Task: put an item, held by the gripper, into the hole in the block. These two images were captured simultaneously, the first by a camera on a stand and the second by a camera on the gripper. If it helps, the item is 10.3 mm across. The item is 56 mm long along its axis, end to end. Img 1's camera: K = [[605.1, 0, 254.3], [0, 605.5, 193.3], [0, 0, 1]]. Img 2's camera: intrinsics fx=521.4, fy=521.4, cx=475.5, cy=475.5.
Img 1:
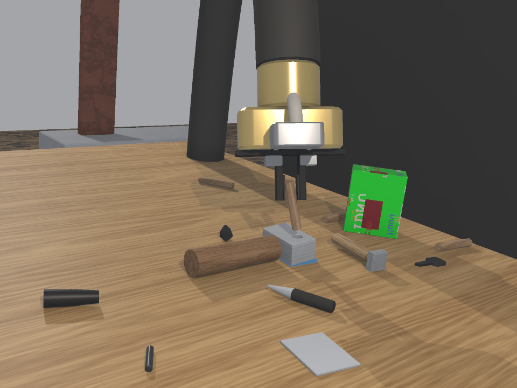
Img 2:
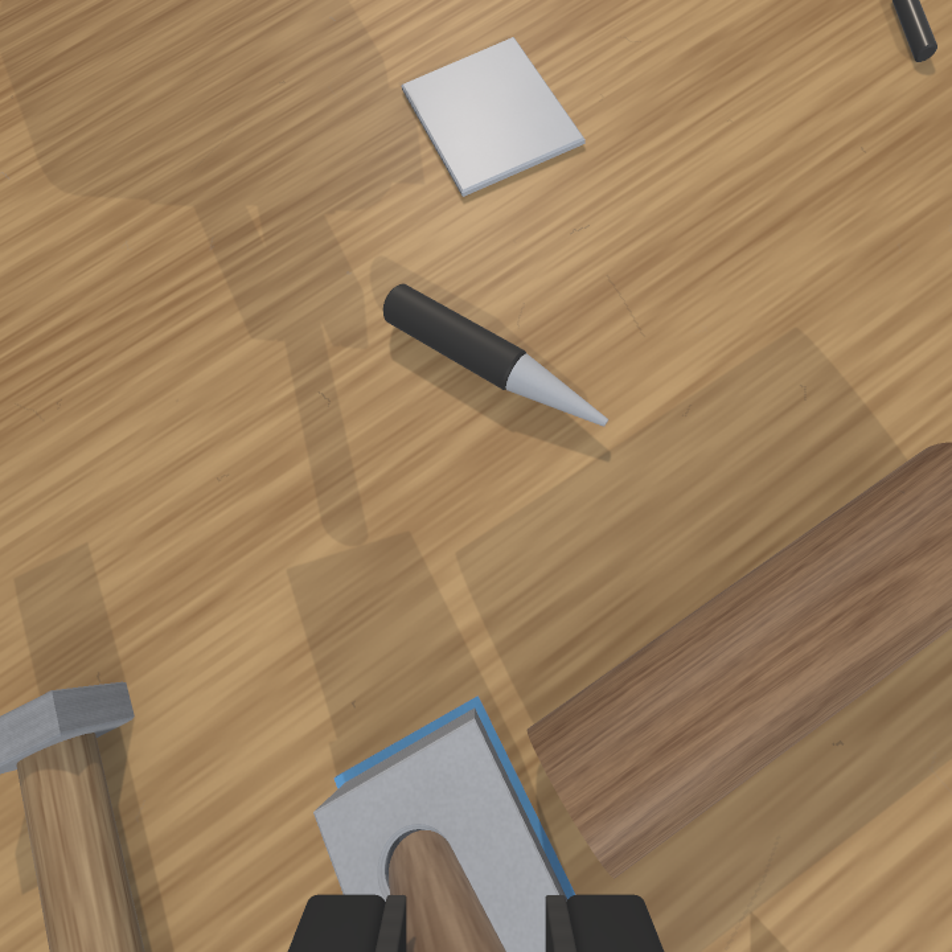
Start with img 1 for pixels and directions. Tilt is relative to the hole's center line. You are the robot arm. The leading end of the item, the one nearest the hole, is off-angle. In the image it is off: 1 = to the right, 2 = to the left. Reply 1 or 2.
1
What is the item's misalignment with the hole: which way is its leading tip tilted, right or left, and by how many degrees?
Right, 10 degrees
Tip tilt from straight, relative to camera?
5° away from the camera.
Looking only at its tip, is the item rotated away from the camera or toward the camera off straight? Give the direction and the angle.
Away from the camera, 5°
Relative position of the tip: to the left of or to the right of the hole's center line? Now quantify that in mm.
Left, 1.3 mm
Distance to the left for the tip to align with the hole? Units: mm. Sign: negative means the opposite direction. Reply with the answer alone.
-1.3
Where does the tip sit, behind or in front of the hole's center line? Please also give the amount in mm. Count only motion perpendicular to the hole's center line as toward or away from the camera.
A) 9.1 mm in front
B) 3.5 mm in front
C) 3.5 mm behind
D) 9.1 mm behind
B
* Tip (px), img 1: (296, 228)
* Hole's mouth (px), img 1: (297, 236)
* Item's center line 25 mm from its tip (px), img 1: (293, 207)
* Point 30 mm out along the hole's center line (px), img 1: (298, 210)
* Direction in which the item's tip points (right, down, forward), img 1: [0.17, 0.91, 0.39]
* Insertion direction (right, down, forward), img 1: [-0.01, 0.94, 0.33]
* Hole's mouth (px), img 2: (416, 869)
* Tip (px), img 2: (422, 870)
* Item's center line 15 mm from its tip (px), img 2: (433, 907)
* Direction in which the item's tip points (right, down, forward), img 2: [-0.19, 0.37, 0.91]
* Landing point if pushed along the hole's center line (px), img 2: (428, 847)
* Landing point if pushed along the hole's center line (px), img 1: (296, 237)
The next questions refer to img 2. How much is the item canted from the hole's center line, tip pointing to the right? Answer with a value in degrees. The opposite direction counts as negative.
-10
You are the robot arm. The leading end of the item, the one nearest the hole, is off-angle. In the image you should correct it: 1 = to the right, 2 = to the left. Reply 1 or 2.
1
